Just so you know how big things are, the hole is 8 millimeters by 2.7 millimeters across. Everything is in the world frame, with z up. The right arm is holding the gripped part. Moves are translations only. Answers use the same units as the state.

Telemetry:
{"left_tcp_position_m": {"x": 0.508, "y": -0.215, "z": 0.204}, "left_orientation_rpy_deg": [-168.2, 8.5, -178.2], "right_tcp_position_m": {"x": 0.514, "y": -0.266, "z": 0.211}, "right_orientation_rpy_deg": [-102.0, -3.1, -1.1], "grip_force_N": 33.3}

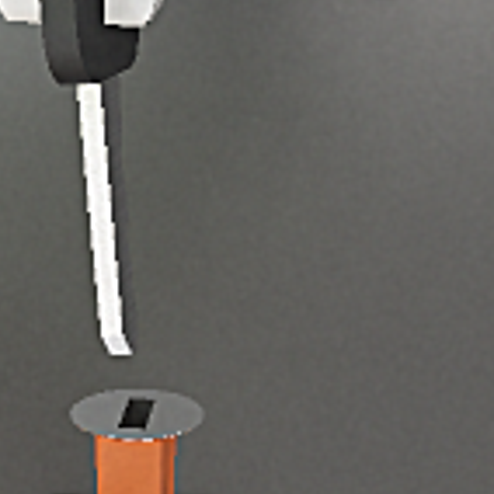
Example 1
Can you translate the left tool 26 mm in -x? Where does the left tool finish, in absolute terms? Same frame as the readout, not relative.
{"x": 0.482, "y": -0.215, "z": 0.204}
